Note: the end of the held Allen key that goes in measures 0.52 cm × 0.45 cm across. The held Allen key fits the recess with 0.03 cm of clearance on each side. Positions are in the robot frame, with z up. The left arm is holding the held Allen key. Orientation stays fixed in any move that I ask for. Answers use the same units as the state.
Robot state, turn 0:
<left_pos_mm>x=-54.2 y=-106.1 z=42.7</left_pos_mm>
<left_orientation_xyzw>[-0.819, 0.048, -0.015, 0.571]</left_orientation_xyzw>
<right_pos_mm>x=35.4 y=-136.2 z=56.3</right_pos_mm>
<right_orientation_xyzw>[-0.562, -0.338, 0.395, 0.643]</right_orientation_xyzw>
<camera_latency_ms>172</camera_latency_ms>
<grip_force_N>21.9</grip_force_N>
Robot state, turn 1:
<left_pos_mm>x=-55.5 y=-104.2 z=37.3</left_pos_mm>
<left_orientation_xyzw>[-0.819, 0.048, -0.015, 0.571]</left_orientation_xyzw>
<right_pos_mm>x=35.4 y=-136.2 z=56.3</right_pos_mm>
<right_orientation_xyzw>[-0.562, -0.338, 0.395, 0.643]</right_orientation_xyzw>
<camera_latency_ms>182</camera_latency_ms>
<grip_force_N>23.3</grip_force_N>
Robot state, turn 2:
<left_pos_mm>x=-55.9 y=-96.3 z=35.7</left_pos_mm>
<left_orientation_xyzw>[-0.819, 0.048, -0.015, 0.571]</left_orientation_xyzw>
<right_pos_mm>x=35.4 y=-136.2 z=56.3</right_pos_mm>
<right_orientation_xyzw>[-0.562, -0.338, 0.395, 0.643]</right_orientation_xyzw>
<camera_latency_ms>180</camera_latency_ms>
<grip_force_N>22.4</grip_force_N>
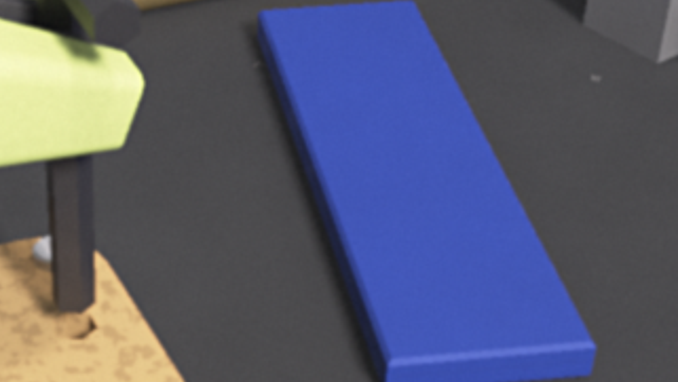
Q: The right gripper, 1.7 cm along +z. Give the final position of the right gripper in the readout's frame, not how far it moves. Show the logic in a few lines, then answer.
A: Now at x=35.4 y=-136.2 z=56.3
Move by x=0.0 y=0.0 z=17.0
x: 35.4 + 0.0 = 35.4
y: -136.2 + 0.0 = -136.2
z: 56.3 + 17.0 = 73.3
Final answer: x=35.4 y=-136.2 z=73.3
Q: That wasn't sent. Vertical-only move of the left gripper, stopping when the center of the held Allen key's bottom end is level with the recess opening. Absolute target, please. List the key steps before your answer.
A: Now at x=-55.9 y=-96.3 z=35.7
Move by x=0.0 y=0.0 z=-3.4
x: -55.9 + 0.0 = -55.9
y: -96.3 + 0.0 = -96.3
z: 35.7 - 3.4 = 32.3
Final answer: x=-55.9 y=-96.3 z=32.3
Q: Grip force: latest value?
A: 22.4 N
